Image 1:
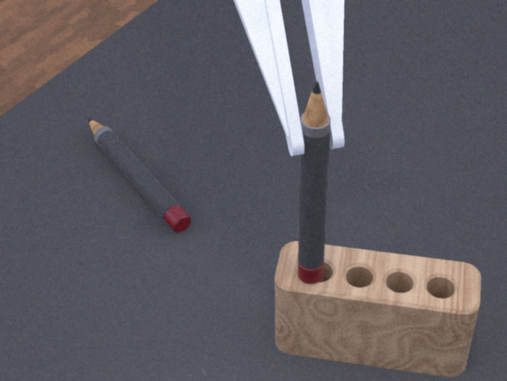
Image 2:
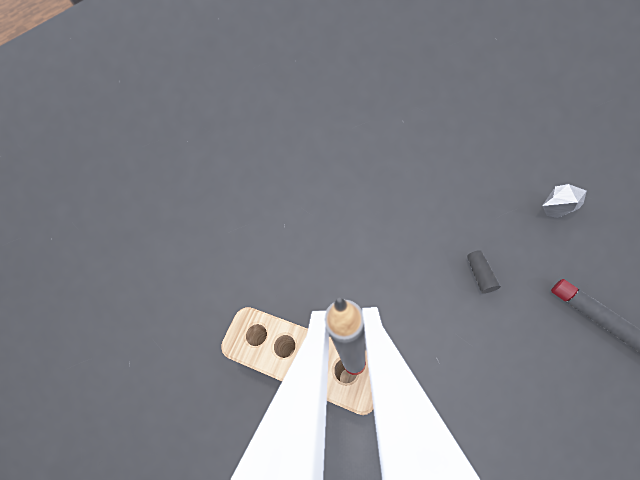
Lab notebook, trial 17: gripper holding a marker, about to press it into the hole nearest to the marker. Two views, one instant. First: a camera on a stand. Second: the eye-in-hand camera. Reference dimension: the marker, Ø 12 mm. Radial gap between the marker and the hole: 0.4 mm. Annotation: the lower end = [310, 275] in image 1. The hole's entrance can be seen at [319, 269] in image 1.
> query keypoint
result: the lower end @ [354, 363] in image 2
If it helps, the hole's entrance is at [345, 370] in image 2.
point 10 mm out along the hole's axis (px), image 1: [319, 255]
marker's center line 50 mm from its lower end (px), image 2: [350, 346]
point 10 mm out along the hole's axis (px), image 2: [344, 367]
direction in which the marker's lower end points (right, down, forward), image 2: [0.13, 0.46, 0.88]
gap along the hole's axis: 0.7 mm
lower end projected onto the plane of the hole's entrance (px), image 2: [354, 363]
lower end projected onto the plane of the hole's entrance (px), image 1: [310, 276]
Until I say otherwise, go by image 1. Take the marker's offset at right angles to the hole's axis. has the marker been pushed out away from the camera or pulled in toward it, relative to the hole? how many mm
pulled in toward the camera, 4.5 mm
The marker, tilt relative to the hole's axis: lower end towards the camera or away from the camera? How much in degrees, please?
0°
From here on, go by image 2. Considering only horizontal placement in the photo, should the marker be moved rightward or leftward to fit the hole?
It should be moved leftward.
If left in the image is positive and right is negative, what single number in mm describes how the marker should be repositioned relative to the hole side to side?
+5.0 mm
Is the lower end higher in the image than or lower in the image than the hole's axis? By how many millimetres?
higher, 3.3 mm
